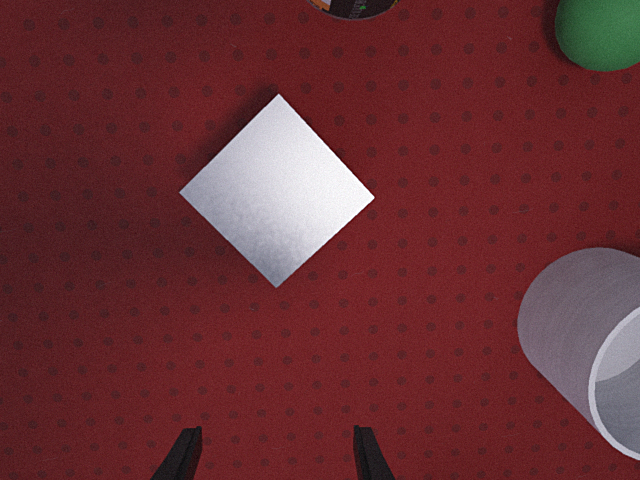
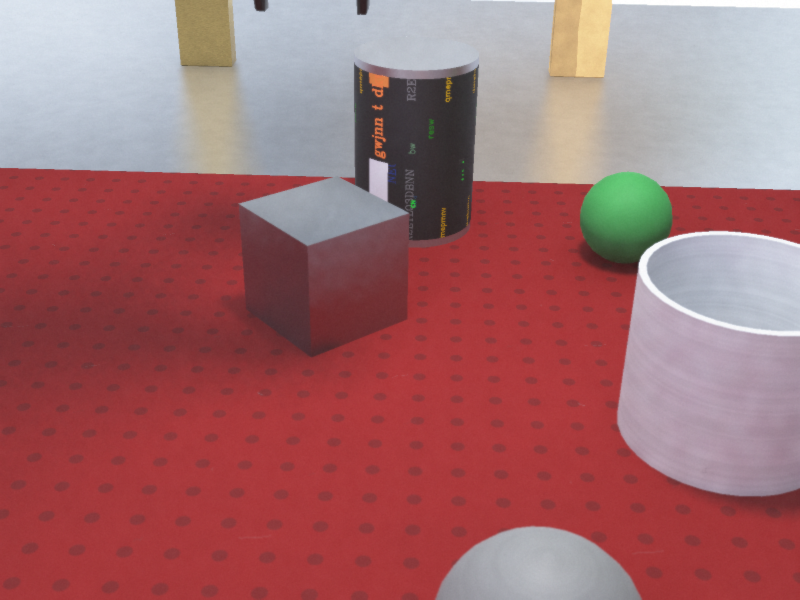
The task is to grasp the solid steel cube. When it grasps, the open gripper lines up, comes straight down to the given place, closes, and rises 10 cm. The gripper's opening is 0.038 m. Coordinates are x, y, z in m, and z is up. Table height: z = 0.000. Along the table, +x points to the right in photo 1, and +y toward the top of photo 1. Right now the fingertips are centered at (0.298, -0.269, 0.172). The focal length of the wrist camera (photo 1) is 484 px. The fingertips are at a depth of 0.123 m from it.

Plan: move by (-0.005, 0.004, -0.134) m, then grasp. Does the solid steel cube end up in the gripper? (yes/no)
no

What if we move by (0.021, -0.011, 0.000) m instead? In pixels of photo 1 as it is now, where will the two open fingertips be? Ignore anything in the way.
(287, 472) and (432, 470)

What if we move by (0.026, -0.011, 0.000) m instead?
(304, 474) and (449, 472)
